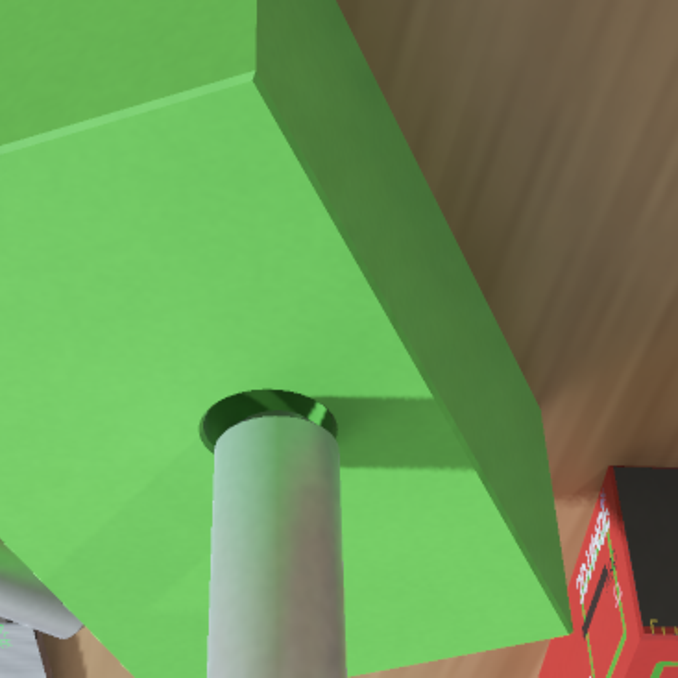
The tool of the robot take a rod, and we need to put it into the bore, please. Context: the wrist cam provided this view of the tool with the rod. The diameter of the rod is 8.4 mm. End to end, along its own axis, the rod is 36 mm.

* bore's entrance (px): (268, 430)
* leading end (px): (276, 434)
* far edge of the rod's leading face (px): (276, 457)
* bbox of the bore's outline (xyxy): [203, 391, 332, 467]
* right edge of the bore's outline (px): (332, 430)
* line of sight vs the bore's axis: 56 degrees
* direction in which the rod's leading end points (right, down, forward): [0.00, -0.66, 0.76]
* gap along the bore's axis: 0.2 mm
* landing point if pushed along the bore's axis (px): (276, 432)
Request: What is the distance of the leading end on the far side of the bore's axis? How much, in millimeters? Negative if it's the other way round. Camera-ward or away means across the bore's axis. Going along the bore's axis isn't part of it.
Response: +0.2
